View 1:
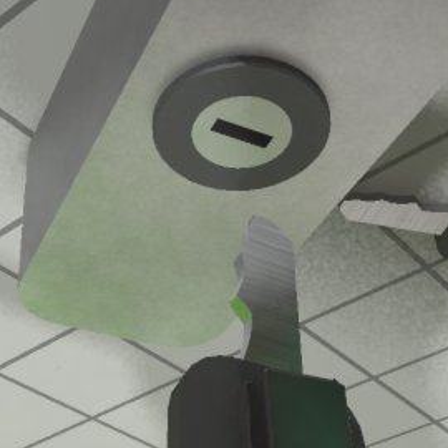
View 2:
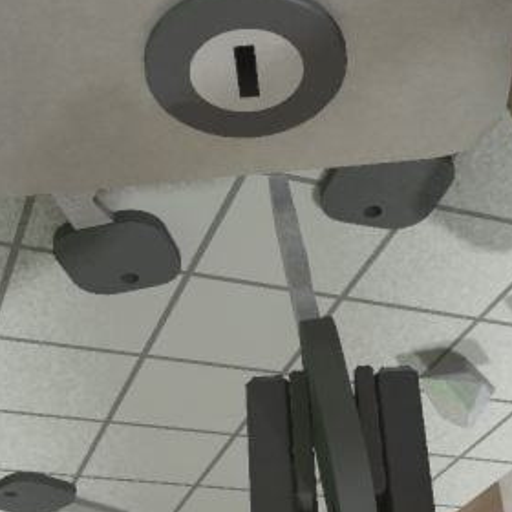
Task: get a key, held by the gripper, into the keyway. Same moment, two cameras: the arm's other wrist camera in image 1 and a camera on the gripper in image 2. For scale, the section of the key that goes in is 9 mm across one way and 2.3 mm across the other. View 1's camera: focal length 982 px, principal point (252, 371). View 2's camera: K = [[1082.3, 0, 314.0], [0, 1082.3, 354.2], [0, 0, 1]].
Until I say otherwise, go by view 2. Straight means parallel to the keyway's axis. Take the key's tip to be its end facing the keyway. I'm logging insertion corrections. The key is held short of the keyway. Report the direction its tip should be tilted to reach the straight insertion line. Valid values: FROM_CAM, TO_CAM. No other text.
TO_CAM
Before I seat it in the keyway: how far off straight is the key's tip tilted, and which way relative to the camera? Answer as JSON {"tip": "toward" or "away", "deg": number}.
{"tip": "away", "deg": 5}
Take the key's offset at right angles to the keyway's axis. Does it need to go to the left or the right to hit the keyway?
left
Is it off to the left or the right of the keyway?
right
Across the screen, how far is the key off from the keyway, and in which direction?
2.7 mm to the right
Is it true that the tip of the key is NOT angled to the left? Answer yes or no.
no
